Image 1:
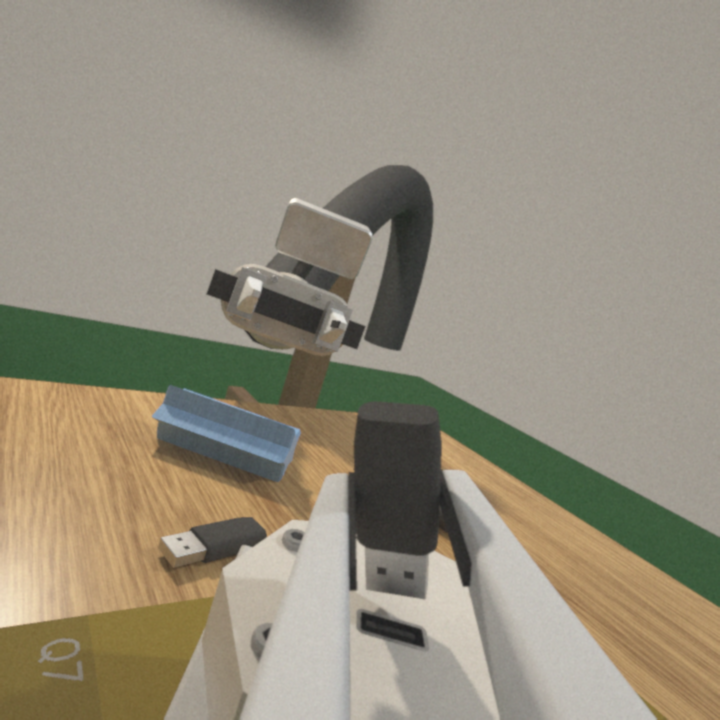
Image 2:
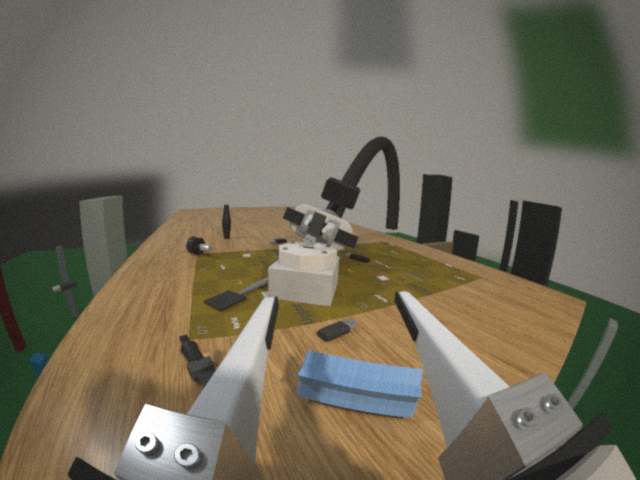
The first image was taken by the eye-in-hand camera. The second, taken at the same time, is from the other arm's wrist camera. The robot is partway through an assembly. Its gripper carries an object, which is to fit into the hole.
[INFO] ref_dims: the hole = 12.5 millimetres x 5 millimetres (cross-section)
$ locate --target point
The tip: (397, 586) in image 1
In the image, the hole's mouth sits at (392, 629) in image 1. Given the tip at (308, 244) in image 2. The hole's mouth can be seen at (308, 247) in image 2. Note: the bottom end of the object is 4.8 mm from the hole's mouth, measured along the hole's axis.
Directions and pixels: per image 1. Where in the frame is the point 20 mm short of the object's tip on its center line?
(397, 503)
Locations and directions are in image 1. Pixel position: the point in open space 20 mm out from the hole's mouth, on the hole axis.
(426, 536)
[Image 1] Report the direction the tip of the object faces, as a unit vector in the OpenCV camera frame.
[0.02, 0.93, 0.36]
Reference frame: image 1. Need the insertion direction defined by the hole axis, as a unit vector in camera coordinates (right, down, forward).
[-0.30, 0.94, 0.17]
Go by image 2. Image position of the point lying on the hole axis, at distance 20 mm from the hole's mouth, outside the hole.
(309, 231)
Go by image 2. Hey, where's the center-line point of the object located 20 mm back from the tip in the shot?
(314, 228)
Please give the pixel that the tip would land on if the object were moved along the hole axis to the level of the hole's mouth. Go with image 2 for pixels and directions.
(307, 248)
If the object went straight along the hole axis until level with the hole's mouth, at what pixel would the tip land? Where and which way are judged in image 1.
(389, 607)
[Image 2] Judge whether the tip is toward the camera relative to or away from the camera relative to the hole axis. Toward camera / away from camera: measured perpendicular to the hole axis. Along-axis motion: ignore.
Toward
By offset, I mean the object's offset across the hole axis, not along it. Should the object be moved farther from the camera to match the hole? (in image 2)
Yes
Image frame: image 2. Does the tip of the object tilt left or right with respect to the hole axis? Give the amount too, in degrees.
Left, 20°
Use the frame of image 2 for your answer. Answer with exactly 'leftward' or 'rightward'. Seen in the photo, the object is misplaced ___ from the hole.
leftward
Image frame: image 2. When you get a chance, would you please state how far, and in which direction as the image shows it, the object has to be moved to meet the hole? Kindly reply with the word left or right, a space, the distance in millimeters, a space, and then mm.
right 1.1 mm
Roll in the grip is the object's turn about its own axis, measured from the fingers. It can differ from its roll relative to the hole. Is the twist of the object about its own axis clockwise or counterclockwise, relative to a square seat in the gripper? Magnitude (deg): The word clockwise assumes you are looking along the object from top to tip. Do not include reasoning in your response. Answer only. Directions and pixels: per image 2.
Clockwise, 14°
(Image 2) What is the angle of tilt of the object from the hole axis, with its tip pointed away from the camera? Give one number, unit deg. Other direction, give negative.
-7
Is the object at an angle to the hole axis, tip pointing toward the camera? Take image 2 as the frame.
Yes
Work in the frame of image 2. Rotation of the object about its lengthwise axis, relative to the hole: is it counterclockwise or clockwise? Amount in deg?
Clockwise, 11°
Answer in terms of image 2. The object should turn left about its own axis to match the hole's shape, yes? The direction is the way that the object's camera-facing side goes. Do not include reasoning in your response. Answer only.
No
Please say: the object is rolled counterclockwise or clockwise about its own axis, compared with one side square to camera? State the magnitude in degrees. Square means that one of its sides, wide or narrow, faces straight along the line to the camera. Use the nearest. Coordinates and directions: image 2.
Hard to tell from this view: probably between 57° clockwise and 12° clockwise. A closer look or another angle would help.
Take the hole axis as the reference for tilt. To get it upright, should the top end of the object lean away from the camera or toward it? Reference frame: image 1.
away
